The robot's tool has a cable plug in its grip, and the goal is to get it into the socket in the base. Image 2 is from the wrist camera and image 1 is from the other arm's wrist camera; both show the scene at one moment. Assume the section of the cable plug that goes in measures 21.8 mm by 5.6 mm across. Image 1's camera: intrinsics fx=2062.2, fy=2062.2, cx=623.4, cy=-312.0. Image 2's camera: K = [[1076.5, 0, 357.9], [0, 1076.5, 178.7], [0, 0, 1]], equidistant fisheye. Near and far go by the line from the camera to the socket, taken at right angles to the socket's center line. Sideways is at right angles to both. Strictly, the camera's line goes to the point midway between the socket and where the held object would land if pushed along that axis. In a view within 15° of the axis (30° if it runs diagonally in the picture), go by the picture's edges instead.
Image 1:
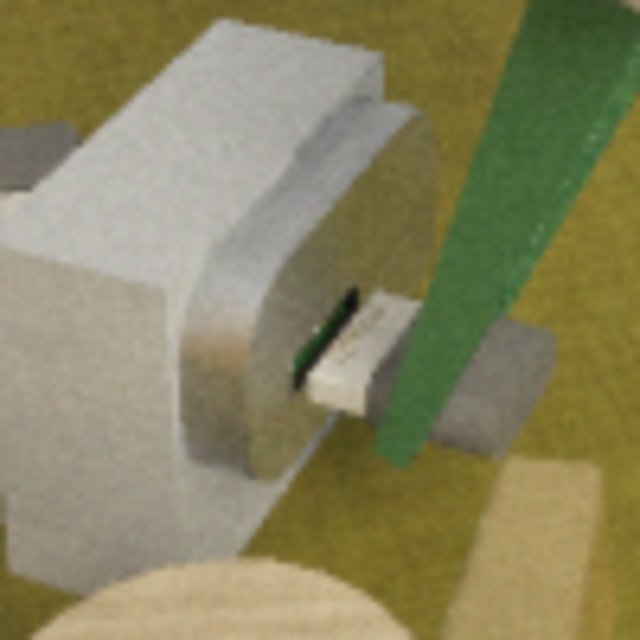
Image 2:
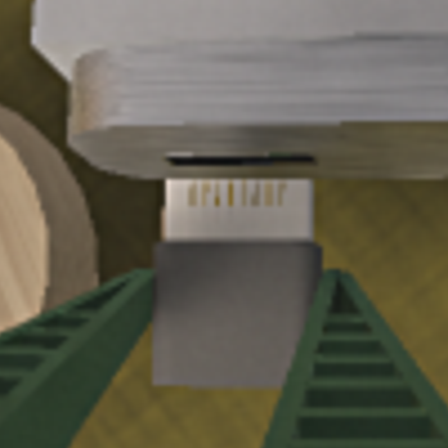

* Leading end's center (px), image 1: [343, 344]
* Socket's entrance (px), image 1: [324, 339]
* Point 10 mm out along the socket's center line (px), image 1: [383, 355]
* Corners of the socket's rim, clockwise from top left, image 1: [356, 281], [357, 313], [290, 401], [289, 367]
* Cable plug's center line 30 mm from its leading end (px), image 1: [525, 394]
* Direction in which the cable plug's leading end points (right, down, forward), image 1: [-0.94, -0.15, 0.31]
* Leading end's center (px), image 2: [240, 181]
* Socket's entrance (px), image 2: [241, 160]
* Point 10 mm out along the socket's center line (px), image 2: [239, 226]
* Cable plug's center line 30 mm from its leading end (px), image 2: [235, 385]
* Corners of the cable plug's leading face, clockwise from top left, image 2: [164, 178], [311, 178], [315, 185], [172, 185]
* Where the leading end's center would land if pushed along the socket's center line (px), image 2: [240, 160]
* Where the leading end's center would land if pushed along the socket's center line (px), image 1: [324, 339]
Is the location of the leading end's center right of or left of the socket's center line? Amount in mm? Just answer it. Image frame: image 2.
Left, 0.1 mm
